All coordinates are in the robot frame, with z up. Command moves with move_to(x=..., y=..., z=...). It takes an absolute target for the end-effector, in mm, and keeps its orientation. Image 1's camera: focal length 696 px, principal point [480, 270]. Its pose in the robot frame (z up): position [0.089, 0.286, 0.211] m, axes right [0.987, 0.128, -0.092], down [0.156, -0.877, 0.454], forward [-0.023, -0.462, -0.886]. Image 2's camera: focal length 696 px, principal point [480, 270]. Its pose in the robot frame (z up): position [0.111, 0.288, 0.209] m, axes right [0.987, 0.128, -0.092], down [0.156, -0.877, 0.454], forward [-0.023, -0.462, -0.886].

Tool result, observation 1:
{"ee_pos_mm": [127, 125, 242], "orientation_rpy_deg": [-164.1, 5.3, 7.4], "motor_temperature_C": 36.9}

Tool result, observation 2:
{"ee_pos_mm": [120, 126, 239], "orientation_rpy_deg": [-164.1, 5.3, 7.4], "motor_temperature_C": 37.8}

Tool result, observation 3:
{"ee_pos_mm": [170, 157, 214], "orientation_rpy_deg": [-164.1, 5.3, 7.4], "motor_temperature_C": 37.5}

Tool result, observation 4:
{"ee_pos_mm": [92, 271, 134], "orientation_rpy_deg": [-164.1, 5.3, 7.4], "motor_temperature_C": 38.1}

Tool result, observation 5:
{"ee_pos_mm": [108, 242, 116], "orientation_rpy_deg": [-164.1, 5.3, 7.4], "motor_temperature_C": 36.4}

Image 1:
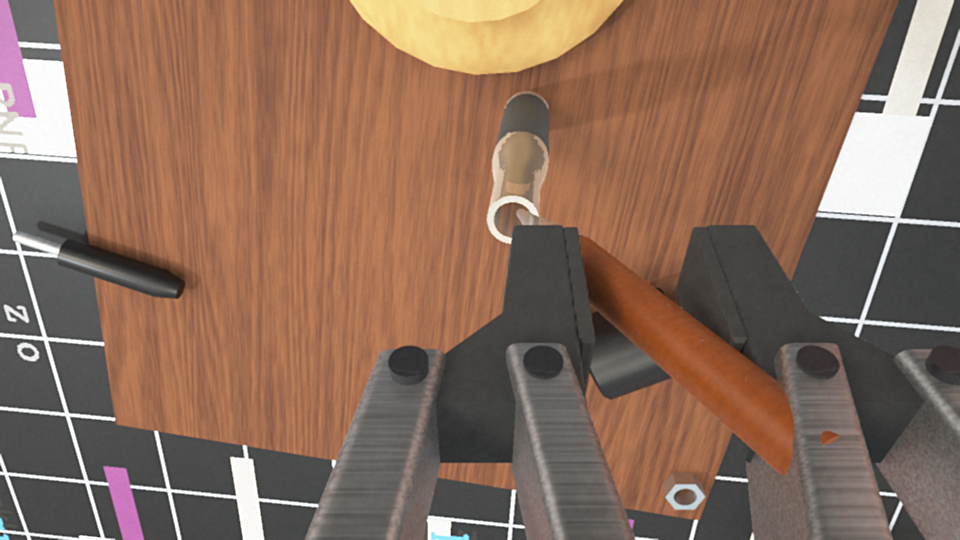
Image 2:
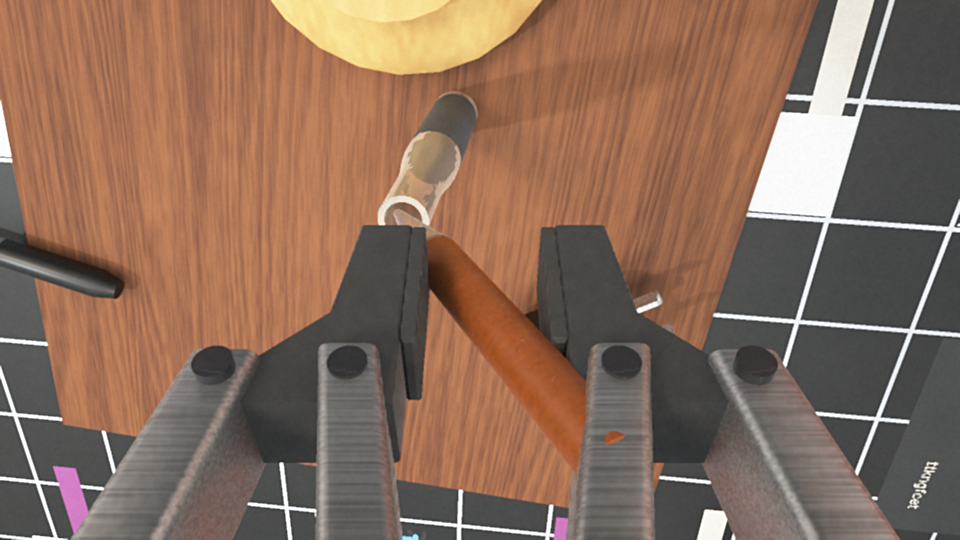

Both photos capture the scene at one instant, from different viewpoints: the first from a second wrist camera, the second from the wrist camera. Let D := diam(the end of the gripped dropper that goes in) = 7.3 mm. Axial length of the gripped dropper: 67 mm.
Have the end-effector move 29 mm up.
move_to(x=108, y=242, z=145)
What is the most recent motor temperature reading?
36.4 C
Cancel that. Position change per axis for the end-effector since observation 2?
[-12, 116, -123]
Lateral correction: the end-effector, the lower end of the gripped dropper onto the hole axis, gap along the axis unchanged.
move_to(x=107, y=235, z=116)
